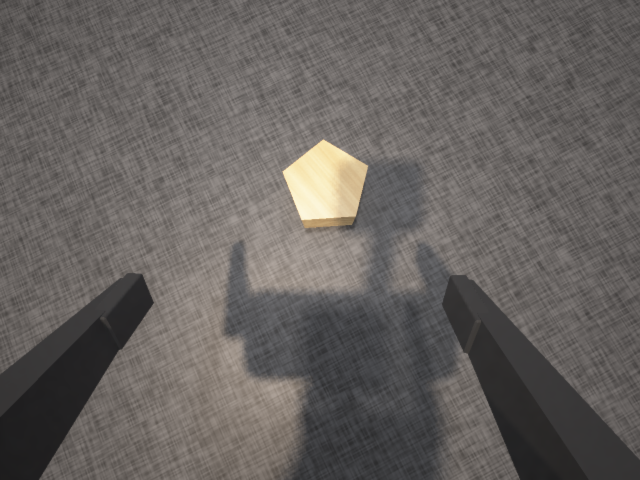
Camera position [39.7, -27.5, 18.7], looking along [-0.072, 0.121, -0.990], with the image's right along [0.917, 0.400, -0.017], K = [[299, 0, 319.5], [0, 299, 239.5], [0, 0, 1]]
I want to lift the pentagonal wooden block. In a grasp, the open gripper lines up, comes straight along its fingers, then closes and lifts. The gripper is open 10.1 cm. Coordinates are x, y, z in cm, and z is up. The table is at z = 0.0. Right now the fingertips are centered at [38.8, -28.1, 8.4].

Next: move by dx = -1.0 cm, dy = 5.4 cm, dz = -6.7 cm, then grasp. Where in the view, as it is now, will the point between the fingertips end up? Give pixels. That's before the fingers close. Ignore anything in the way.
[328, 193]

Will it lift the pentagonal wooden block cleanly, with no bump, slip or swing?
Yes
